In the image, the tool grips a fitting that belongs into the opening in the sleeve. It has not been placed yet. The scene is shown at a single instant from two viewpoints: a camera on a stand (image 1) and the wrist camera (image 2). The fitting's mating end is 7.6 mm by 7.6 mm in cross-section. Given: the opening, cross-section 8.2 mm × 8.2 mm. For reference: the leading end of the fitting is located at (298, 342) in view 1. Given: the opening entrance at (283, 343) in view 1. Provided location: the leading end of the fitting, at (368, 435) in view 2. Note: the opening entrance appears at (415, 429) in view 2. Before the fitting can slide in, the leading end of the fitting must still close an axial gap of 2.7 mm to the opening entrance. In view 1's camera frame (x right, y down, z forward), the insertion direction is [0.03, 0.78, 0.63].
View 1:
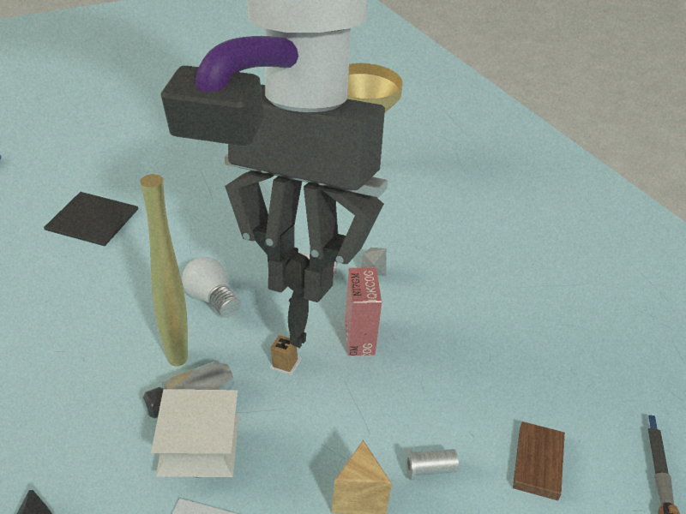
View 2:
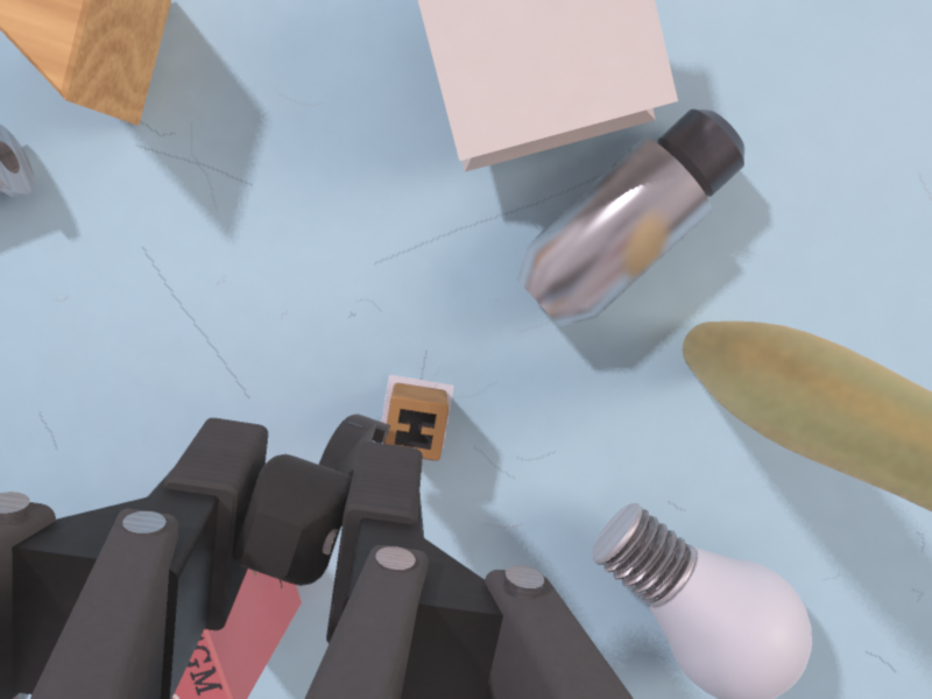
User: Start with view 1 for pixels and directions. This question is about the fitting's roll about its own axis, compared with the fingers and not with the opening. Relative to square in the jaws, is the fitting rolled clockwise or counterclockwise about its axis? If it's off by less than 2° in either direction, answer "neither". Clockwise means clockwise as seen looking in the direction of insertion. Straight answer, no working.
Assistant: clockwise
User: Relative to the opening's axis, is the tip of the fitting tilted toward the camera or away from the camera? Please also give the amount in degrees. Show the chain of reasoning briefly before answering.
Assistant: If it were straight, the fitting would be seen about 44° from end-on
It's seen about 40° from end-on
Its rear end leans 44 - 40 = 4° toward the camera, so its tip points away from the camera
Final answer: away, 4°
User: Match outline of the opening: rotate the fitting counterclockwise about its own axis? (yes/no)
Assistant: yes
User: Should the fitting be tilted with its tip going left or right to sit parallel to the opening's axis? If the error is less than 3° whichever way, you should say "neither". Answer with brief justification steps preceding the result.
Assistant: Tip at (298, 342)
50 mm back along its center line: (298, 289)
If it were straight, that would be at (292, 284)
The difference has a component of 5.7 px right
At about 1.67 px/mm, that's 5.7 / 1.67 = 3.4 mm
Its rear end leans asin(3.4 / 50) = 4° that way, so its tip points left
Final answer: right
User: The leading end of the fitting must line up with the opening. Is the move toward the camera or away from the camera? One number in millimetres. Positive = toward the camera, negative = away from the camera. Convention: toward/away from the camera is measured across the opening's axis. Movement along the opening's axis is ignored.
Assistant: -3.0
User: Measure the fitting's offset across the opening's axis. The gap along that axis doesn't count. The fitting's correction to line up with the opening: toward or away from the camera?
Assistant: Away
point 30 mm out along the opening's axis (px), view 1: (279, 310)
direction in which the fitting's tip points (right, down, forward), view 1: [-0.05, 0.73, 0.68]
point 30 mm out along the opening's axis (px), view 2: (413, 466)
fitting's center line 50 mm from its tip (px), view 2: (317, 493)
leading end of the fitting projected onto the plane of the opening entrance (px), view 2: (369, 432)
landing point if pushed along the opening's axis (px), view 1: (298, 345)
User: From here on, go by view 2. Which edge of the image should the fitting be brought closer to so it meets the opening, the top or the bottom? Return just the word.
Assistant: top
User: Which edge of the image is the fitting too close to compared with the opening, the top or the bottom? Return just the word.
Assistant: bottom
